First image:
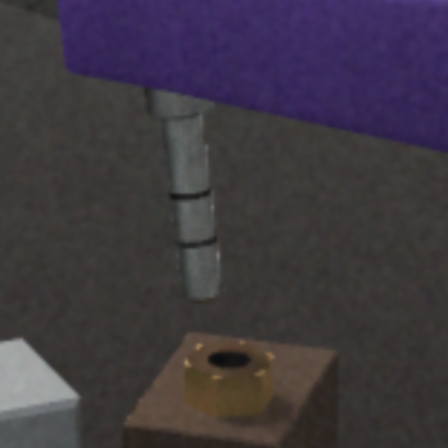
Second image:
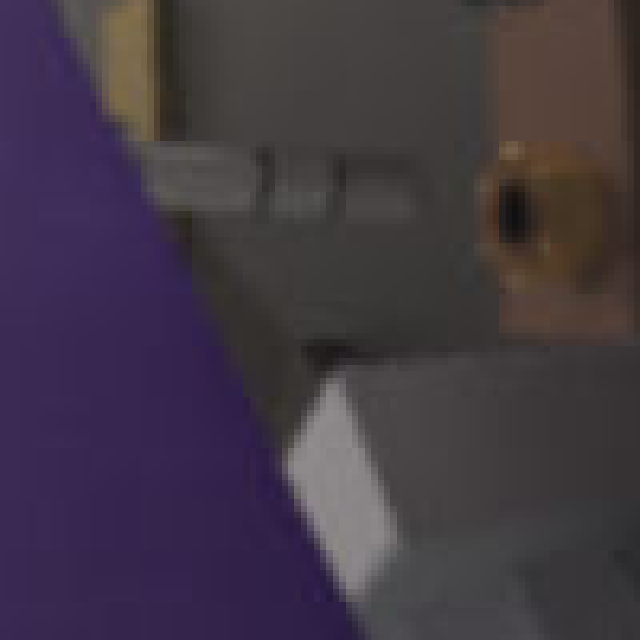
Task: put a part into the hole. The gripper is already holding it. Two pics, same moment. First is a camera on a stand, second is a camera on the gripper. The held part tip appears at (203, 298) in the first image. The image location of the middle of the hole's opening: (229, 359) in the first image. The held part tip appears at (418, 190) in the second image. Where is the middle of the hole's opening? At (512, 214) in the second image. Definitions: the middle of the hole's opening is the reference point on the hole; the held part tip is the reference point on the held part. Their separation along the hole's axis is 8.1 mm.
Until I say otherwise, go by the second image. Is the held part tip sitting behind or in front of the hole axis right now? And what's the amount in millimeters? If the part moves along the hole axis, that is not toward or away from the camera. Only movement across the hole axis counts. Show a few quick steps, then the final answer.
The second image: leading end at (418, 190), hole at (512, 214)
The first image: leading end at (203, 298), hole at (229, 359)
Let g be the gap along the axis, d the offset away from the second image's camera, and s the offset downward in the second image
s ≈ -2.9 mm
In the second image it looks 9.6 mm out along the axis: 0.83 g + 0.56 d + 0.01 s = 9.6
In the first image it looks -3.9 mm across the axis (right is positive): -0.95 d - 0.31 s = -3.9
Solving: g = 8.2 mm, d = 5.1 mm
Answer: 5.1 mm behind

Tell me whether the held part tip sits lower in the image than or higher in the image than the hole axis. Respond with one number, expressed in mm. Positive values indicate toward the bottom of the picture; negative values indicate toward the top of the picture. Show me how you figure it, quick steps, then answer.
Leading end at (418, 190), hole at (512, 214)
Gap along the axis ≈ 8.1 mm
Pushed straight in, it lands at (485, 187)
Its miss has a component of 28.5 px toward the top of the picture
Scale that way ≈ 9.85 px/mm
Offset = 28.5 / 9.85 = 2.9 mm
Answer: -2.9

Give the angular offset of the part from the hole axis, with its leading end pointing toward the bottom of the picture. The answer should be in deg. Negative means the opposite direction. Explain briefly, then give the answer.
Leading end at (418, 190)
20 mm back along its center line: (228, 178)
If it were straight, that would be at (237, 194)
The difference has a component of 16.8 px toward the top of the picture
At about 10.33 px/mm, that's 16.8 / 10.33 = 1.6 mm
Its back end leans asin(1.6 / 20) = 5° that way, so its leading end points toward the bottom of the picture
Answer: +5

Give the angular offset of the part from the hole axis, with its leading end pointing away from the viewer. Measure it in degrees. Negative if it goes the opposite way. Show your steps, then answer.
If it were straight, the part would be seen about 60° from end-on
It's seen about 69° from end-on
Its back end leans 69 - 60 = 9° away from the viewer, so its leading end points toward the viewer
Answer: -9
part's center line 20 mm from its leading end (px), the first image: (188, 172)
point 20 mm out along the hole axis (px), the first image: (229, 238)
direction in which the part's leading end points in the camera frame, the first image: [0.14, 0.97, 0.22]
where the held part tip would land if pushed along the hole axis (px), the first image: (203, 347)
